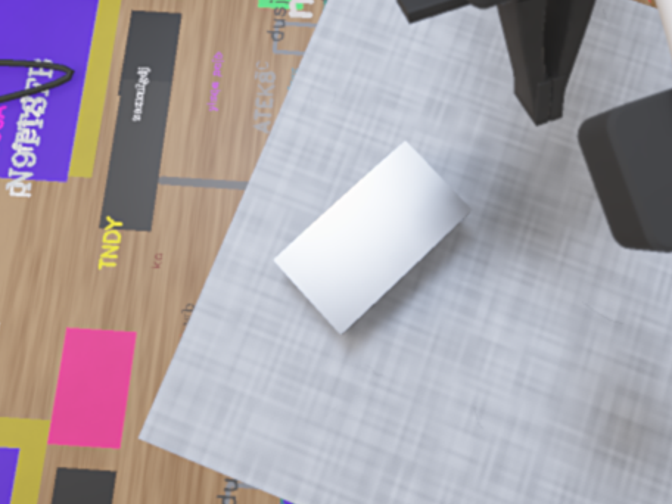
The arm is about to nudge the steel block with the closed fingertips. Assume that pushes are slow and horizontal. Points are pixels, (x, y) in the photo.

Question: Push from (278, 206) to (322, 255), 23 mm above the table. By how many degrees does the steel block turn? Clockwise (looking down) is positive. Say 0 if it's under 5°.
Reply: -20
